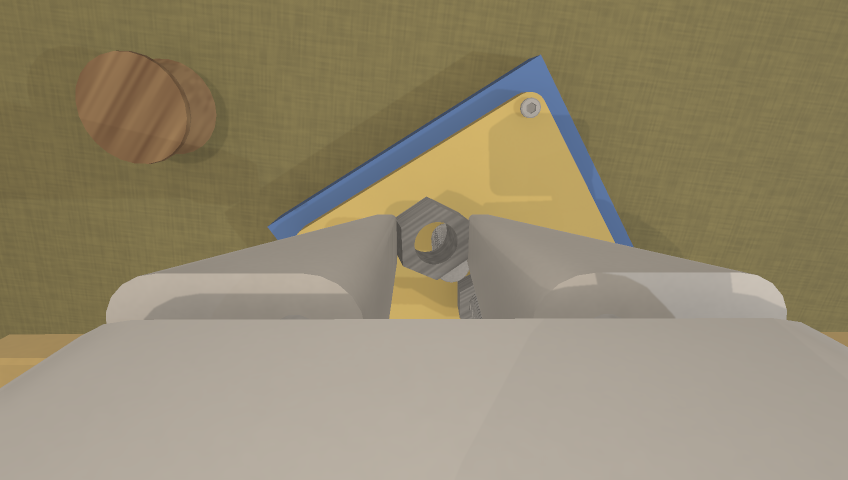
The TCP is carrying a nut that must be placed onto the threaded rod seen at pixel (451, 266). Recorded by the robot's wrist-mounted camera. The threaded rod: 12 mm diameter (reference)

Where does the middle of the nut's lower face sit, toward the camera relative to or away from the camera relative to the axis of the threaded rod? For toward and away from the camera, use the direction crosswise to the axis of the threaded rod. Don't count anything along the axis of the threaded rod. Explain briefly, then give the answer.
Leading end at (427, 232), threaded rod at (451, 266)
Gap along the axis ≈ 4.7 mm
Pushed straight on, it lands at (426, 227)
Its miss has a component of 41.5 px toward the camera
Scale that way ≈ 2.97 px/mm
Offset = 41.5 / 2.97 = 14.0 mm
=> Toward
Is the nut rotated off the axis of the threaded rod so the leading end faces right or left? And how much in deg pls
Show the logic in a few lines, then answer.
Leading end at (427, 232)
10 mm back along its center line: (436, 243)
If it were straight, that would be at (427, 244)
The difference has a component of 8.5 px right
At about 3.63 px/mm, that's 8.5 / 3.63 = 2.3 mm
Its tail end leans asin(2.3 / 10) = 13° that way, so its leading end points left
=> 13 deg left
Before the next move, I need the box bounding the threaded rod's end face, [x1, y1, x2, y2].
[433, 249, 469, 282]
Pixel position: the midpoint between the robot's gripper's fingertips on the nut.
(432, 239)
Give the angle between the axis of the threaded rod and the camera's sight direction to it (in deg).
24
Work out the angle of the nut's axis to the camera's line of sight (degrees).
23
